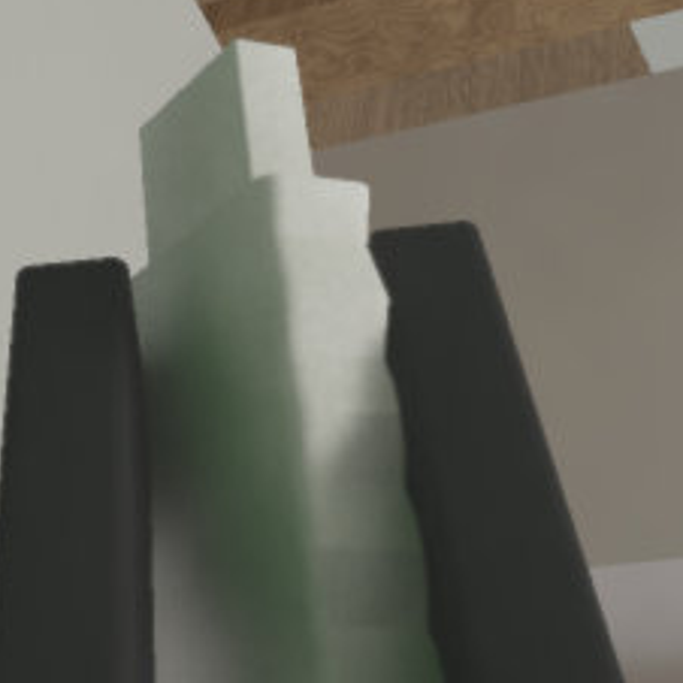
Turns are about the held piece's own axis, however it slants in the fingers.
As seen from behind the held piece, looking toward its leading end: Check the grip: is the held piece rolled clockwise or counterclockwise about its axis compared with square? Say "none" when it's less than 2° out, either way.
clockwise
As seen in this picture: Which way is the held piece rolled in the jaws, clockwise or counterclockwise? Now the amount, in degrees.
31.0° clockwise
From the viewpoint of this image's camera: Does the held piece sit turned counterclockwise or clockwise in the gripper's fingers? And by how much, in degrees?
31.0° clockwise
